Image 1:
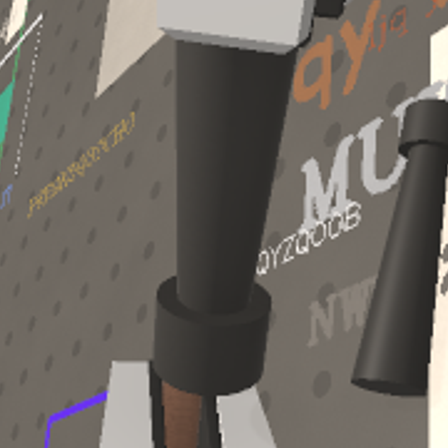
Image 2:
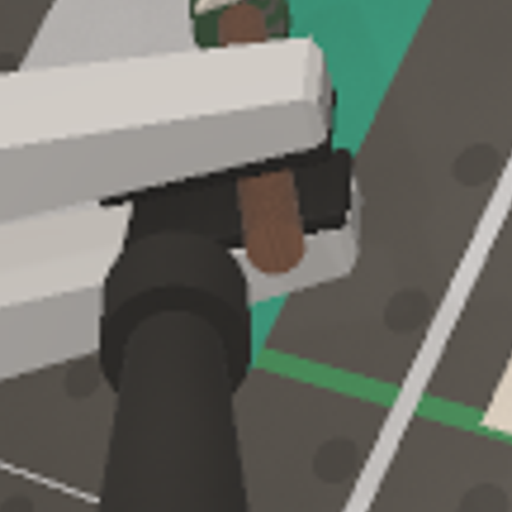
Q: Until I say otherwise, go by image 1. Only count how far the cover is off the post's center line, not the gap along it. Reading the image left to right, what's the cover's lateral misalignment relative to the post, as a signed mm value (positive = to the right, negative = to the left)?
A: +3.0 mm
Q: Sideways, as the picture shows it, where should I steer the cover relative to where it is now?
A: Further left
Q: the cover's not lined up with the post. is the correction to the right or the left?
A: to the left
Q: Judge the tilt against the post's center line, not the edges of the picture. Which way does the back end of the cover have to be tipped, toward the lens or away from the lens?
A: Away from the lens
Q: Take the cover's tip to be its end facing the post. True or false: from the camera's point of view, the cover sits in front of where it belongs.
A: True
